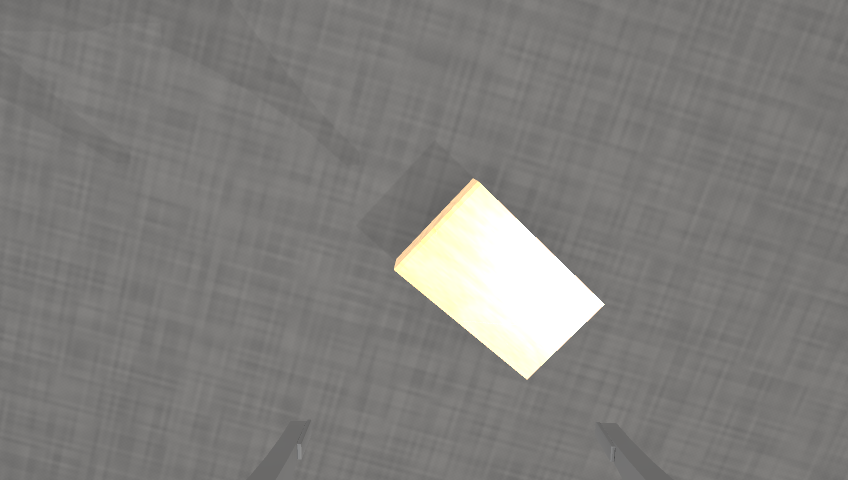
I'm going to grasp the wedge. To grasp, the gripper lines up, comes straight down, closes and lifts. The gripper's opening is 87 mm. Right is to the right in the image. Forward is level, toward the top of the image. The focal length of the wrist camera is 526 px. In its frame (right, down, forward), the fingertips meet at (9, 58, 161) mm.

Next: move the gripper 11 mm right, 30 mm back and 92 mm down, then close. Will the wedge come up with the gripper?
No.

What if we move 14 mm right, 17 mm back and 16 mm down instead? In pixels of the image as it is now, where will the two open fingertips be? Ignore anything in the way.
(363, 449) and (617, 450)

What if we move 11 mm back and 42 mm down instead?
(335, 395) and (558, 397)
